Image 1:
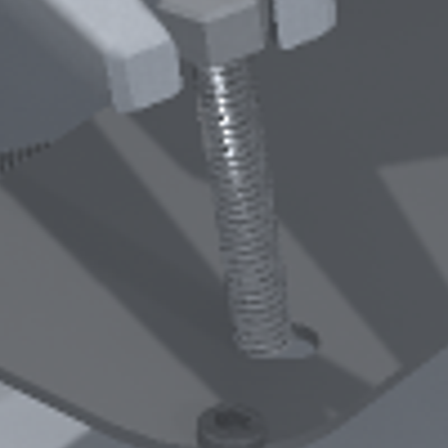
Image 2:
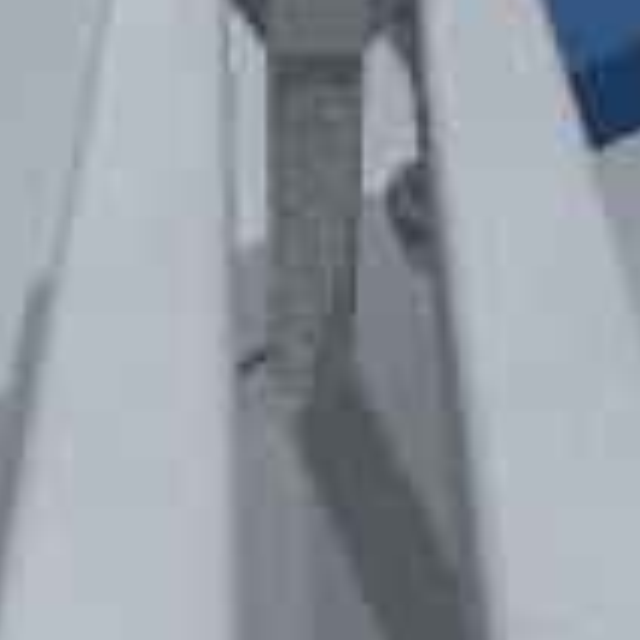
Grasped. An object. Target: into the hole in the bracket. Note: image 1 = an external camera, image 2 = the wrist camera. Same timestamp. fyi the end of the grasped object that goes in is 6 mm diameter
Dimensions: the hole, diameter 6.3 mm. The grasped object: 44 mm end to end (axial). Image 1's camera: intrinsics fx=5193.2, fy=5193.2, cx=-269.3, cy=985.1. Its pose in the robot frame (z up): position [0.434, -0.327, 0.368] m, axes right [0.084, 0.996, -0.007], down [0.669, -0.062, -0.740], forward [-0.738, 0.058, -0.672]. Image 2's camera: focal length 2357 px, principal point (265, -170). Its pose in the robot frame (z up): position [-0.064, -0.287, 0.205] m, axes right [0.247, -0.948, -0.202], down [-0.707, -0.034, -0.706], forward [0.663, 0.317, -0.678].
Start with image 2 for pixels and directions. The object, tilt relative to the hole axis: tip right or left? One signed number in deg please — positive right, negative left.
-11.1

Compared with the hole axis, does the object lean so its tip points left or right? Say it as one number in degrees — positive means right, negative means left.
-11.1
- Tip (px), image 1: (265, 340)
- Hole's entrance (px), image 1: (288, 340)
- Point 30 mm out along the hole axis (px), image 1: (308, 81)
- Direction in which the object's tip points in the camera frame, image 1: [0.19, 0.67, 0.71]
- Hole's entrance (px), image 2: (275, 382)
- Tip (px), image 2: (311, 371)
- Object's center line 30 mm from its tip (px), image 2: (315, 82)
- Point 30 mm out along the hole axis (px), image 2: (175, 107)
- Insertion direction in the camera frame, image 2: [0.20, 0.71, 0.68]
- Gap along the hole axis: 0.7 mm
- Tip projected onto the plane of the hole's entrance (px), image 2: (312, 377)
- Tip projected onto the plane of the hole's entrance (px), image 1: (264, 346)

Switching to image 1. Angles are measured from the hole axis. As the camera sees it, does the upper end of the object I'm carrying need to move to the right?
Yes

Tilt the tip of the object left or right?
Left

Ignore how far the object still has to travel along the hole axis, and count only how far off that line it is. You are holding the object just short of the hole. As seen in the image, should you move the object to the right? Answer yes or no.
Yes

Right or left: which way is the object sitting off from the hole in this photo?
left
